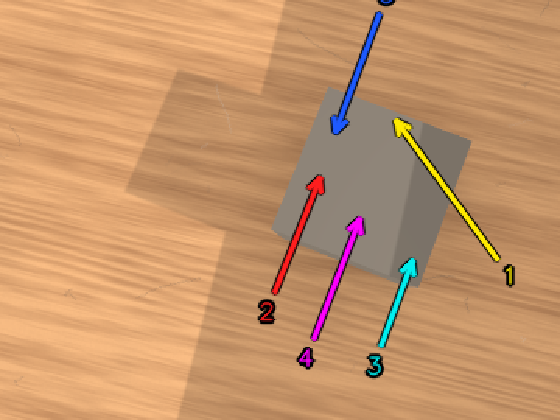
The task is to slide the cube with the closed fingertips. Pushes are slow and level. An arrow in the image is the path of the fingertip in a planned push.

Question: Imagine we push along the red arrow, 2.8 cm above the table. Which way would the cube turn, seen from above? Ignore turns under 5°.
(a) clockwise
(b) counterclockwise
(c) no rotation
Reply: a
